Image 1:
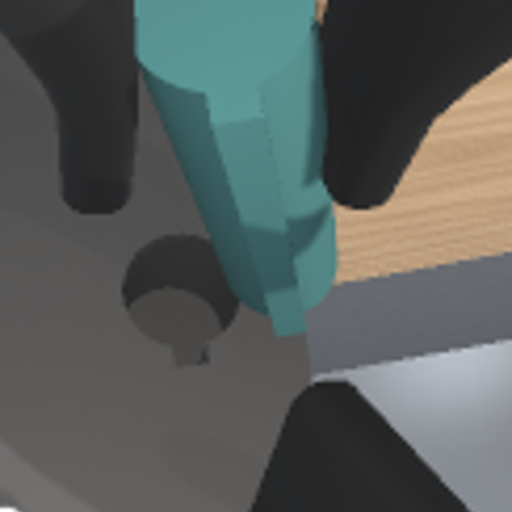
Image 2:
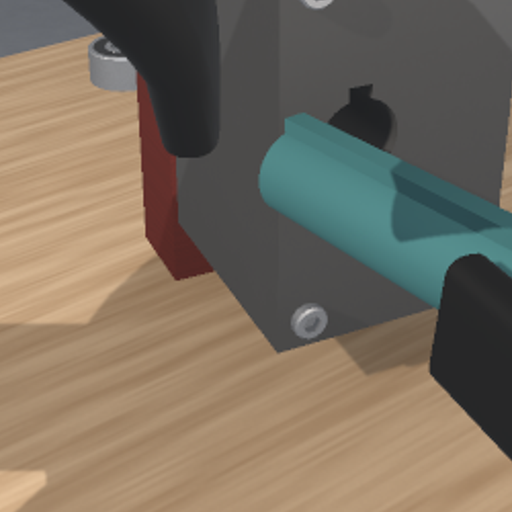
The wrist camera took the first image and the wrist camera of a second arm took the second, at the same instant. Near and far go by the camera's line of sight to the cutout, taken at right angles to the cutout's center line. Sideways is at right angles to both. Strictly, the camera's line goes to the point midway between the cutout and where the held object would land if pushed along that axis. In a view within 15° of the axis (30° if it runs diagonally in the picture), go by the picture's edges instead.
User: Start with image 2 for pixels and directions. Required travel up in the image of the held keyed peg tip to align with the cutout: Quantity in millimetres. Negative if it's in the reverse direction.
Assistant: 9.9

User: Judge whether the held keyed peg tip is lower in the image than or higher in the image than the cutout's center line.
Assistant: Lower

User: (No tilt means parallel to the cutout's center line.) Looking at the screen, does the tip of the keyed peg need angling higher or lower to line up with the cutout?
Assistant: Higher

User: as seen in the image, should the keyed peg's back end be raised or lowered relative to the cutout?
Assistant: it should be lowered.

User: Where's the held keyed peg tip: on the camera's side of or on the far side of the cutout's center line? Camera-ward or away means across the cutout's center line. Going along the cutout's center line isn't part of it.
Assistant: Camera's side

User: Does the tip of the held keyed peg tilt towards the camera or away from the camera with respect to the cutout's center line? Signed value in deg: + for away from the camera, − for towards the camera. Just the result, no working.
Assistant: -6.8

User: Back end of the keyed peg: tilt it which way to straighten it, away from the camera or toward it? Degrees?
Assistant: Toward the camera, 6.8°

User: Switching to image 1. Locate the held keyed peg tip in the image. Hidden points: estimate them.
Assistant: x=280, y=261

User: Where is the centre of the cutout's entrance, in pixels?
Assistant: x=181, y=289

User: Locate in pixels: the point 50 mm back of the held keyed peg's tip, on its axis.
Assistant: x=242, y=102

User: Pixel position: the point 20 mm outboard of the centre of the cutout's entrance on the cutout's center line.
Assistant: x=195, y=231

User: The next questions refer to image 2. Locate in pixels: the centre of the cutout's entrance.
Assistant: x=358, y=140

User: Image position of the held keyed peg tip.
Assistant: x=294, y=169

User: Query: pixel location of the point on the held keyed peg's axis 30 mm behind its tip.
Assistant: x=439, y=250

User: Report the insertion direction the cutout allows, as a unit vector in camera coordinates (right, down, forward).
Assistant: [-0.38, -0.40, 0.84]

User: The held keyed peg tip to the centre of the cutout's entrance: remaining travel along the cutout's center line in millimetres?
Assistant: 1.6 mm

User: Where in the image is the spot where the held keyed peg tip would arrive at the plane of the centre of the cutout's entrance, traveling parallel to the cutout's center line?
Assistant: x=289, y=164

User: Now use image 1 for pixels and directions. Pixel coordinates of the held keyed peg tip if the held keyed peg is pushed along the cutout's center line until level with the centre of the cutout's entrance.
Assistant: x=278, y=265

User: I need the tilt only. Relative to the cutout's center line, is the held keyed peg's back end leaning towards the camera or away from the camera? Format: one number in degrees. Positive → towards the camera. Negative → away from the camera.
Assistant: 7.3

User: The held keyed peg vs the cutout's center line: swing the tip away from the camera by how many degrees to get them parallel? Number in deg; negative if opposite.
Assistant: -7.3
